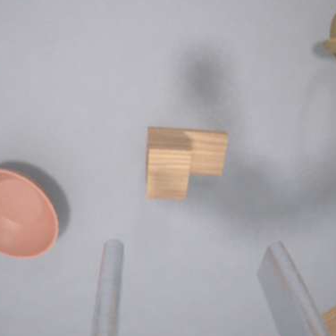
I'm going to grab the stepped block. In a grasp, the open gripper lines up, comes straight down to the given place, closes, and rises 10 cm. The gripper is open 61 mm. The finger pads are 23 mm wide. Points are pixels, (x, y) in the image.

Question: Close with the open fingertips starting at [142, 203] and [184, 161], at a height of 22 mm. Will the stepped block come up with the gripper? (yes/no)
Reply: no
